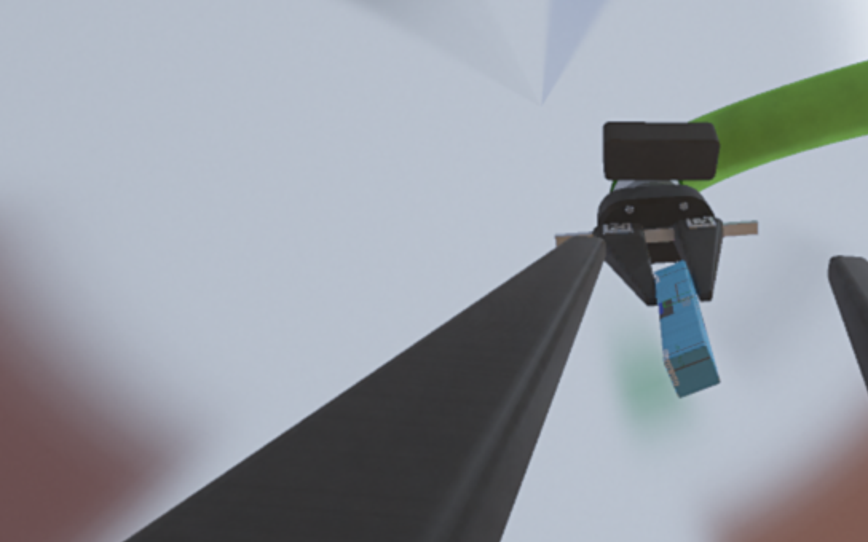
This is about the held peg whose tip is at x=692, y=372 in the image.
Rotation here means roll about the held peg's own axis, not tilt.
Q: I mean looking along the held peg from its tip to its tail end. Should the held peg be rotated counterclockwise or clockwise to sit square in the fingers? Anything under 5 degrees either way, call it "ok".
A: clockwise
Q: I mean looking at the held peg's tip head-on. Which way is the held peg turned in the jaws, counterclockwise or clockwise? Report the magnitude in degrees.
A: 18 degrees counterclockwise
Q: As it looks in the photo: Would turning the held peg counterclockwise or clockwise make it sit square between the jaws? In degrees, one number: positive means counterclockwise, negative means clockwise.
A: -18
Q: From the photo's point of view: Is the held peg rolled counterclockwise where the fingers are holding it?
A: yes
